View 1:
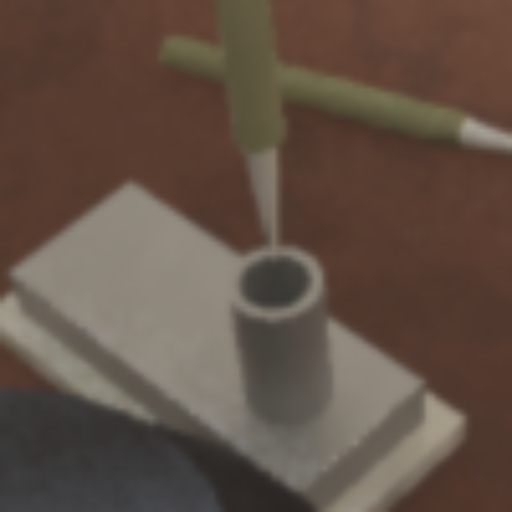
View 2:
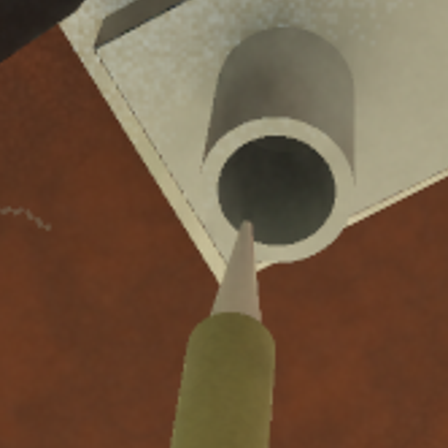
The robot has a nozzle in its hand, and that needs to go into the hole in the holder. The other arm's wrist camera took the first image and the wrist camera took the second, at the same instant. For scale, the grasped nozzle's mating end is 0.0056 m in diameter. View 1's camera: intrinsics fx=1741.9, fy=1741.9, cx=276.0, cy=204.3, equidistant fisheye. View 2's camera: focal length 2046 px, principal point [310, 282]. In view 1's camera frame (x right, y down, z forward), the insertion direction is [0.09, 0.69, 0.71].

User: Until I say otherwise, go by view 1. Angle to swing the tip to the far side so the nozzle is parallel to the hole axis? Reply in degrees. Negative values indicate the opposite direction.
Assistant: 0

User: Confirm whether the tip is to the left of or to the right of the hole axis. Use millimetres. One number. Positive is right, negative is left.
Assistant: 0.5

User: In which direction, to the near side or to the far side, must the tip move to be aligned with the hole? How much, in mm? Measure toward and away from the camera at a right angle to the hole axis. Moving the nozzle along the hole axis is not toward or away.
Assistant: 2.7 mm to the far side

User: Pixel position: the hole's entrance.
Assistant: [274, 282]

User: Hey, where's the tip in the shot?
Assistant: [274, 257]

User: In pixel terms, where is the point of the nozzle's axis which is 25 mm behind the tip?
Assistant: [260, 149]

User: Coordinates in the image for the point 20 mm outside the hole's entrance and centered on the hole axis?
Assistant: [264, 201]

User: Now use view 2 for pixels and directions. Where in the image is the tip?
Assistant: [246, 226]

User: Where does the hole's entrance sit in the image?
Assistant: [276, 191]

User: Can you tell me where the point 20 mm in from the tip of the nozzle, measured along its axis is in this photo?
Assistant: [236, 312]

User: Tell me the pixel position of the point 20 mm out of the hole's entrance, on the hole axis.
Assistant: [269, 270]

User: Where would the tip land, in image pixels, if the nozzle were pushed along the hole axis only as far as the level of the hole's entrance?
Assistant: [250, 191]

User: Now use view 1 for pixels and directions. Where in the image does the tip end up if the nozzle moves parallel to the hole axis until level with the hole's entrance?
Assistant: [279, 293]

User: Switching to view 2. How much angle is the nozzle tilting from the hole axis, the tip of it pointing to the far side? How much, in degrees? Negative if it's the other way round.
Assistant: 0
